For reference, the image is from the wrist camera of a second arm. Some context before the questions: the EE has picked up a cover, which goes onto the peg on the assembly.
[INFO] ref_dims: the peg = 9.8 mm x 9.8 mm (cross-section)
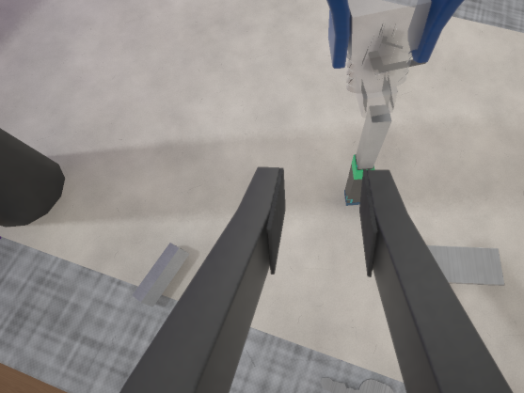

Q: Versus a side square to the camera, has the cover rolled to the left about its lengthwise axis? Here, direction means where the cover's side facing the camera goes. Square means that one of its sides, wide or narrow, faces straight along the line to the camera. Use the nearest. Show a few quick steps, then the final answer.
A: Across its leading end, its midline runs from (358, 105) to (389, 99)
Square to the camera, that would run from (358, 100) to (389, 104)
So it's rolled about 21° to the right
Final answer: no

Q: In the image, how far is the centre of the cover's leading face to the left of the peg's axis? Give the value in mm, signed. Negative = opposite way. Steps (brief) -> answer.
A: Leading end at (374, 102), peg at (380, 113)
Gap along the axis ≈ 4.9 mm
Pushed straight on, it lands at (372, 108)
Its miss has a component of 9.1 px to the left
Scale that way ≈ 2.03 px/mm
Offset = 9.1 / 2.03 = 4.5 mm
Final answer: 4.5

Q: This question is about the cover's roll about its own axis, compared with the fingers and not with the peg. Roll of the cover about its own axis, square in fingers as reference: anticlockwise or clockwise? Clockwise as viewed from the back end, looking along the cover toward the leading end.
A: anticlockwise

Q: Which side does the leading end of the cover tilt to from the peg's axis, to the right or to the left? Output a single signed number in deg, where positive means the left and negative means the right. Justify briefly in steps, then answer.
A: Leading end at (374, 102)
50 mm back along its center line: (384, 22)
If it were straight, that would be at (397, 21)
The difference has a component of 11.5 px to the left
At about 2.86 px/mm, that's 11.5 / 2.86 = 4.0 mm
Its back end leans asin(4.0 / 50) = 5° that way, so its leading end points to the right
Final answer: -5

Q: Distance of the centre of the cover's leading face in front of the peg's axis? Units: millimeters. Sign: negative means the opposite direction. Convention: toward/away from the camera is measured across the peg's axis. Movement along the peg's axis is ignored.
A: -1.9

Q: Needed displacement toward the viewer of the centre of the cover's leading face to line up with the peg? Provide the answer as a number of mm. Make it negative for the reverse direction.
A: 1.9

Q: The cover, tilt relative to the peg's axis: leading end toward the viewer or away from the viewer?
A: away

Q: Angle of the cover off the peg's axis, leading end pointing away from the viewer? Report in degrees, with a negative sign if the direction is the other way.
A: 2

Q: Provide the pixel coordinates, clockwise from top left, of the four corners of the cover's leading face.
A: (354, 92), (385, 86), (393, 112), (362, 118)

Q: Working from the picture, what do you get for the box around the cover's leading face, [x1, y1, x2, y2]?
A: [354, 86, 393, 118]
